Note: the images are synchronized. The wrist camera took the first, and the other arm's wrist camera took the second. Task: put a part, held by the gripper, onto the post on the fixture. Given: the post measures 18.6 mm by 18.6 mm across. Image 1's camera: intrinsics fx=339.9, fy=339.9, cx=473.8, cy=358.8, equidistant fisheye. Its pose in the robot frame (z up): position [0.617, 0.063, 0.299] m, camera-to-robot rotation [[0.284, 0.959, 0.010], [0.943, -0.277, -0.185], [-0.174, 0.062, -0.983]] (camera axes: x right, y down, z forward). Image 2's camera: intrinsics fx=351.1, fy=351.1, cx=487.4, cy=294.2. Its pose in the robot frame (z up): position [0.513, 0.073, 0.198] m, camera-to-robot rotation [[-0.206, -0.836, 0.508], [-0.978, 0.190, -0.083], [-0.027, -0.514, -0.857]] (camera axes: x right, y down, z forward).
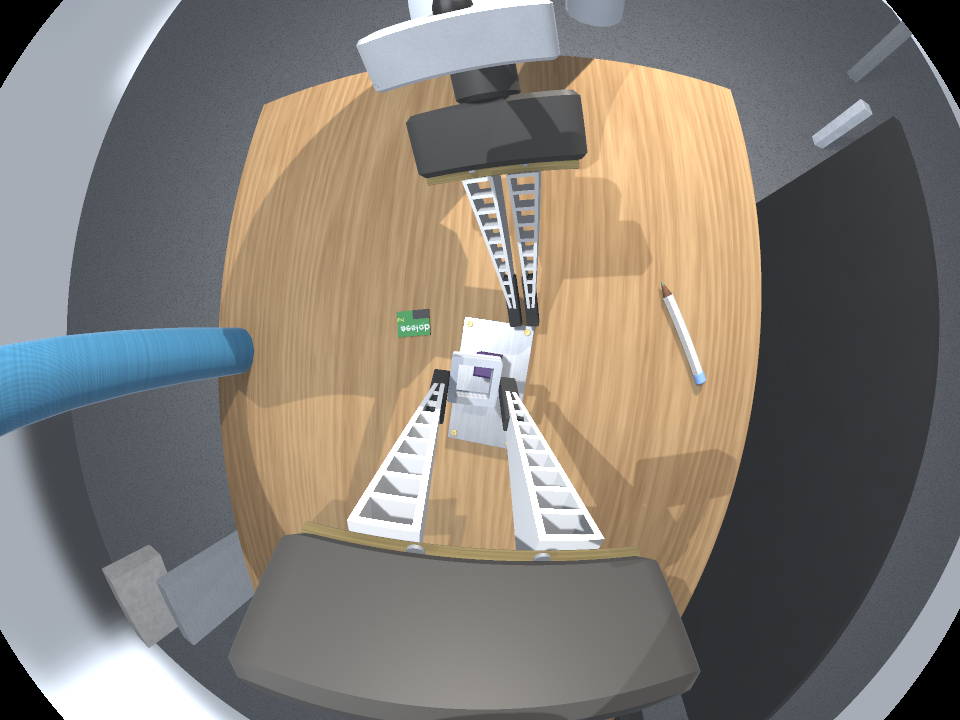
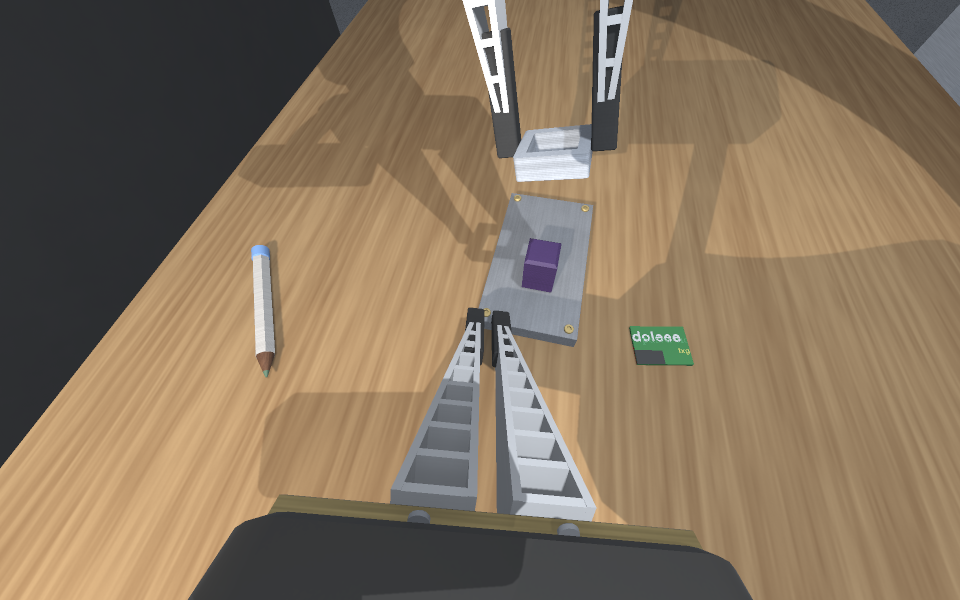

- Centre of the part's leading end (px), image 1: [474, 376]
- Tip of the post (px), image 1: [485, 366]
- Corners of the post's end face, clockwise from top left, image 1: [477, 354], [497, 358], [494, 377], [474, 374]
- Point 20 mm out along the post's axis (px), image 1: [482, 368]
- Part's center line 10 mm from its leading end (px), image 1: [474, 382]
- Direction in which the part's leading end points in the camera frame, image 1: [-0.01, -0.32, 0.95]
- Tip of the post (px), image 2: [543, 251]
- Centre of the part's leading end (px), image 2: [555, 164]
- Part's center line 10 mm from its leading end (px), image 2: [554, 140]
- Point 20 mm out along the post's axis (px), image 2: [547, 227]
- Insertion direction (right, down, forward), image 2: [0.03, 0.51, 0.86]
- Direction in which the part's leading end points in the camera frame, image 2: [0.18, 0.72, 0.67]
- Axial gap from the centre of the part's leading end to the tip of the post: 58.0 mm
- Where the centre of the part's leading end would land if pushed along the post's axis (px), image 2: [541, 249]
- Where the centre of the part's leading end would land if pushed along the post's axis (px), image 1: [487, 368]
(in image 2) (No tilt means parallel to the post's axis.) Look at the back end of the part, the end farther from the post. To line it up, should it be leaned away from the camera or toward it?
Toward it
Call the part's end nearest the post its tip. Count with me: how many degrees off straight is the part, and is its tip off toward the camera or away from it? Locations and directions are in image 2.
14 degrees, toward the camera.
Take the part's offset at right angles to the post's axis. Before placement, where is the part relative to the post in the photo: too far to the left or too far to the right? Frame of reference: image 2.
It's too far to the left.
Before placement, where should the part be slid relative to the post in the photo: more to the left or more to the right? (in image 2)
It should be slid more to the right.
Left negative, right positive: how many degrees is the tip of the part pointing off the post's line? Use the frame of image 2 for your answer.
12°
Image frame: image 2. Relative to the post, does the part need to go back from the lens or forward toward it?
Forward toward the lens, 1.1 mm.
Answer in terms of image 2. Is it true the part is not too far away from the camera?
No
